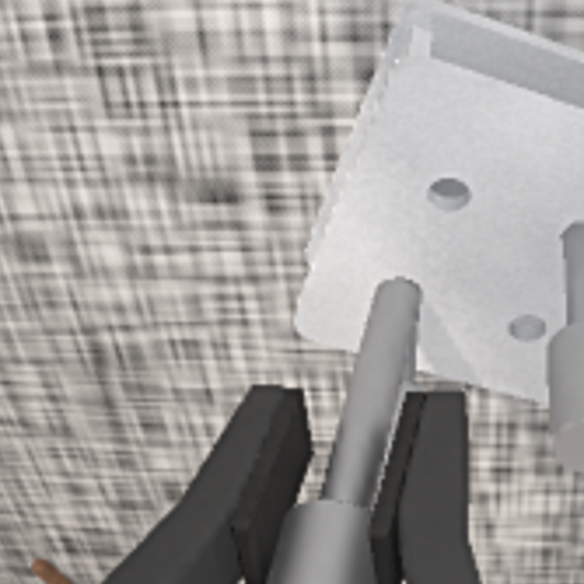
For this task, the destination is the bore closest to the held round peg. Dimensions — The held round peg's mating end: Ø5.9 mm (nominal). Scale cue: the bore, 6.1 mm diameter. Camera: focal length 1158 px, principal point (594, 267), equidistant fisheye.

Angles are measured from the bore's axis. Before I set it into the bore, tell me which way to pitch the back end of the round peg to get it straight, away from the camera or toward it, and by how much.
Away from the camera by 2.5°
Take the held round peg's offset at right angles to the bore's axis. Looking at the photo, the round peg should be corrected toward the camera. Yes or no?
No
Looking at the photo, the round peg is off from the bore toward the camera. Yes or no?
Yes
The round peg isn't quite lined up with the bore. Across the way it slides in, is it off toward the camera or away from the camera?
toward
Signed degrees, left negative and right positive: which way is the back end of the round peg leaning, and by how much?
-6.1°
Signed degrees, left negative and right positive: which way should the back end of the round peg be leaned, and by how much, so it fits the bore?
+6.1°
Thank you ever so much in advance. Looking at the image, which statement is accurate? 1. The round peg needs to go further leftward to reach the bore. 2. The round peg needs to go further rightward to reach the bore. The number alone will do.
2
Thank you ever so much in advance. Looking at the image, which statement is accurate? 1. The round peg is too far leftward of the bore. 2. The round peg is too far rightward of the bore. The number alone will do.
1
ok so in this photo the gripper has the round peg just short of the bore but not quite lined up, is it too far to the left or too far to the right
too far to the left
